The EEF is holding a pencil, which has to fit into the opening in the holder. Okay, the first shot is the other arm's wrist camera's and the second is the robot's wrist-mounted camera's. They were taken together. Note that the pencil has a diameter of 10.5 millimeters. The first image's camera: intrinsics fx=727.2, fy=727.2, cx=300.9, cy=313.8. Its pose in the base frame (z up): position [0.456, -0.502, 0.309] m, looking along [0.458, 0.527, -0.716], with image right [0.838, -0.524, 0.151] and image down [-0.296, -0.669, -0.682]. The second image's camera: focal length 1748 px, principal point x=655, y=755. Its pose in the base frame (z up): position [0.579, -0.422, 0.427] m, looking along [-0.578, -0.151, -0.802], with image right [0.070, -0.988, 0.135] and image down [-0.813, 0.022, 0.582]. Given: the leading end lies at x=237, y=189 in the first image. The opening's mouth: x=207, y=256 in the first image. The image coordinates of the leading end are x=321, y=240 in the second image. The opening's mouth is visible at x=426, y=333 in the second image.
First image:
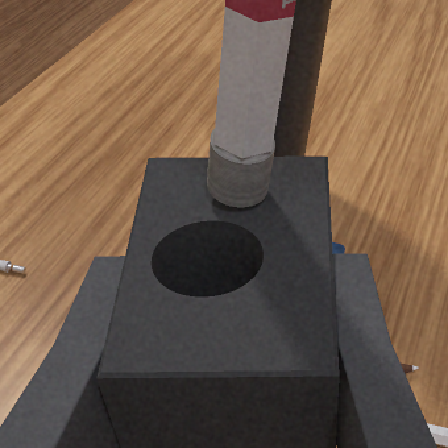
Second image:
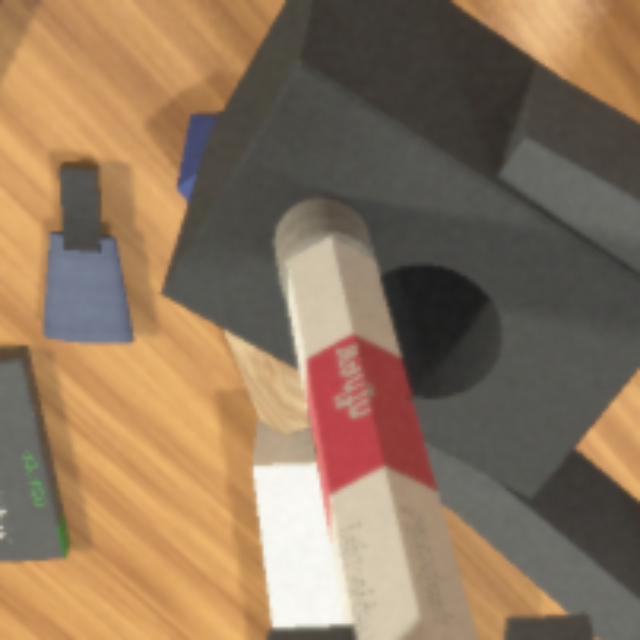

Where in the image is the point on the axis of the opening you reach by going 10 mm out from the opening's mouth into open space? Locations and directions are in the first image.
x=200, y=206
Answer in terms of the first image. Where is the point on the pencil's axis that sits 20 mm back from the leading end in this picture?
x=249, y=92
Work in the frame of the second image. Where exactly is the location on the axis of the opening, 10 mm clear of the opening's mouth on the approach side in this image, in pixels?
x=423, y=379
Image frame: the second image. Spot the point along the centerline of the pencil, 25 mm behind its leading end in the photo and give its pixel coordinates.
x=343, y=339
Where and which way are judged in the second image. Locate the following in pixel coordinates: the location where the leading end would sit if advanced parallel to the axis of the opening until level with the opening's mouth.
x=322, y=236
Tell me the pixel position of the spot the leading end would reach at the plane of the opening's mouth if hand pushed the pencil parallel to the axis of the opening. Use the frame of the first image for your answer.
x=237, y=194
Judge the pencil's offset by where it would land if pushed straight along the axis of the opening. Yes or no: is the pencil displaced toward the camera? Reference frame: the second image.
Yes
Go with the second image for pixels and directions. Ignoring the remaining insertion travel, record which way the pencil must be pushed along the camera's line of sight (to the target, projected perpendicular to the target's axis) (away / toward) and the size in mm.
Away, 9.9 mm
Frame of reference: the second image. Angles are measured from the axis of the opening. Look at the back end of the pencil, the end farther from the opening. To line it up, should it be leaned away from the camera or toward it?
Away
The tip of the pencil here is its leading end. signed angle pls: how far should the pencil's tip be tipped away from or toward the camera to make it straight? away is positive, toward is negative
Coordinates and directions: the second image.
-6°
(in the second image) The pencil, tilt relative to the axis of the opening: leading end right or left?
left
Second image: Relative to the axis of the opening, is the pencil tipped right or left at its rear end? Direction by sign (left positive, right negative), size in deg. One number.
-9
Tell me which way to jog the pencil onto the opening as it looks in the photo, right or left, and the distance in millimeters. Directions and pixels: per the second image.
Right, 13.0 millimeters
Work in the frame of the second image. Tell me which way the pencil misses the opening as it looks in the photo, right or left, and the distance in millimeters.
Left, 13.0 millimeters
